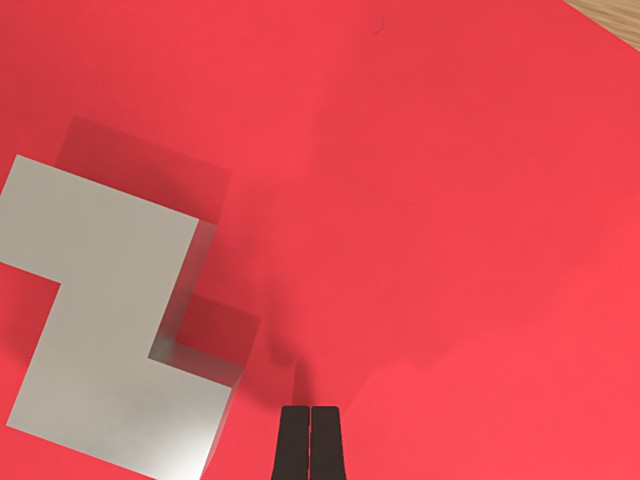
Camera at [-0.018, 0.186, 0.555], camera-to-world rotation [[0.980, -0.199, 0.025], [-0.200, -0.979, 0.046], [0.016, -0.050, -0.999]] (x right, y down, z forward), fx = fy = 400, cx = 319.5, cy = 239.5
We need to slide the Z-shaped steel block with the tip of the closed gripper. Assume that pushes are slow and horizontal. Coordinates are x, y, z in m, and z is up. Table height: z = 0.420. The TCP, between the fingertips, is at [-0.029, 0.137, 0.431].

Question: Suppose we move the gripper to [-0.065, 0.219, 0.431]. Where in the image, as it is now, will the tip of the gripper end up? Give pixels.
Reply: [143, 187]

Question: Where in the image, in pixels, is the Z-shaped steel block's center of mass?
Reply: [122, 315]

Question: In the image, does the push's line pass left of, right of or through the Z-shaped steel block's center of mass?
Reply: Right of it

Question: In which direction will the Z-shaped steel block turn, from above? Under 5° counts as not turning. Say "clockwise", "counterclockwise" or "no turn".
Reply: counterclockwise

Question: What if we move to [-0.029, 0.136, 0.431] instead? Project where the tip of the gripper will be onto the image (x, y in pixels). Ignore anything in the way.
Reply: [310, 428]
